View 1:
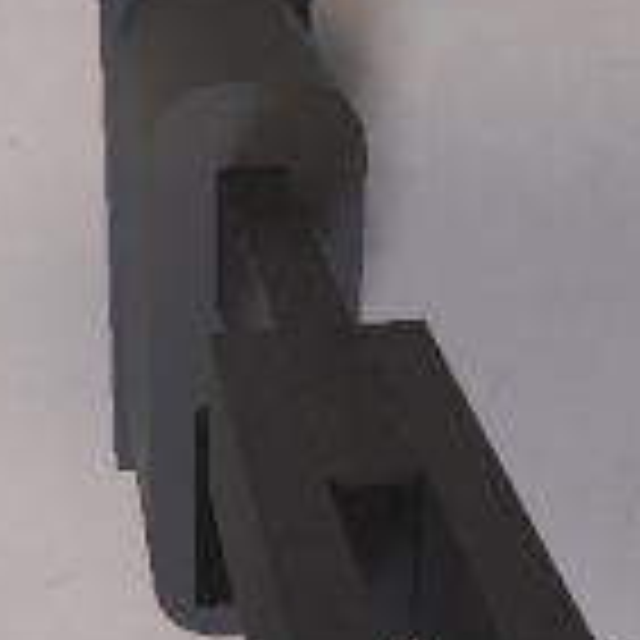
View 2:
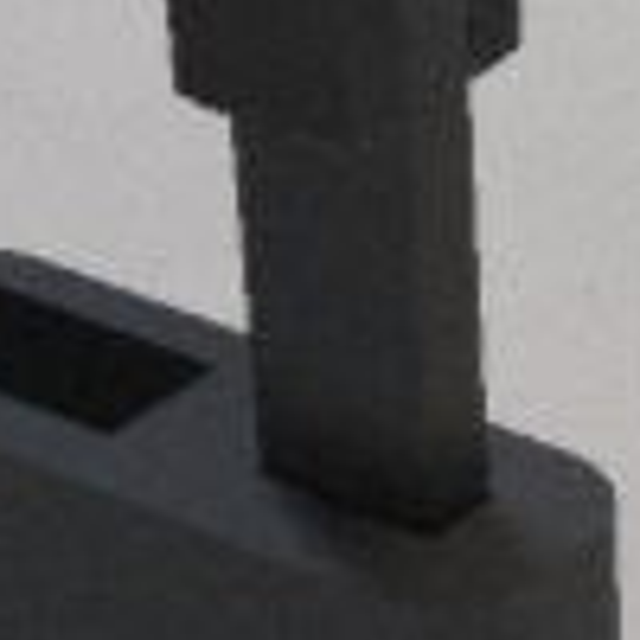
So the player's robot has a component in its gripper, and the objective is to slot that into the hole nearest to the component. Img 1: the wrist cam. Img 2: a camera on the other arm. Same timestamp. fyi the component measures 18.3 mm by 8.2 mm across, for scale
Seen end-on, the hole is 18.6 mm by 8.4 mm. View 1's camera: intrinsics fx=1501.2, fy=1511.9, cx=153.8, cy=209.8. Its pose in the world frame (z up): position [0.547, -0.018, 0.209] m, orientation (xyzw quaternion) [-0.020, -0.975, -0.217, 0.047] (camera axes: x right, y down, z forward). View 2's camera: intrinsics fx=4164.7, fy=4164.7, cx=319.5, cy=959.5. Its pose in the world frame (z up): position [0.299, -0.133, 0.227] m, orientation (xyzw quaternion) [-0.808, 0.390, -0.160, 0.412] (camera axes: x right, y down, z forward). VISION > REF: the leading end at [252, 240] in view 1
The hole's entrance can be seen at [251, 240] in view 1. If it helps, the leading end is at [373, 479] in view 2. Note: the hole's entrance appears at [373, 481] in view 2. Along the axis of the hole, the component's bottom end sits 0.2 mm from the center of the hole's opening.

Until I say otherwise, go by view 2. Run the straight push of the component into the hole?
Yes. It's lined up and straight, so guide it straight in.
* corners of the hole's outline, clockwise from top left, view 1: [217, 171], [288, 166], [285, 306], [217, 311]
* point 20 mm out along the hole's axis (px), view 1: [281, 322]
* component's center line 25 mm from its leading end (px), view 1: [291, 346]
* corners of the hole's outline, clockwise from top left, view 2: [254, 470], [320, 427], [494, 492], [429, 538]
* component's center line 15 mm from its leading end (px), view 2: [363, 318]
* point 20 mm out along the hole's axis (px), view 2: [359, 264]
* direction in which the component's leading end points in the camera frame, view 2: [0.07, 0.79, 0.61]
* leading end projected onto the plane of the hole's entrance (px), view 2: [374, 481]
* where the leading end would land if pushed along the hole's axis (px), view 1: [251, 240]
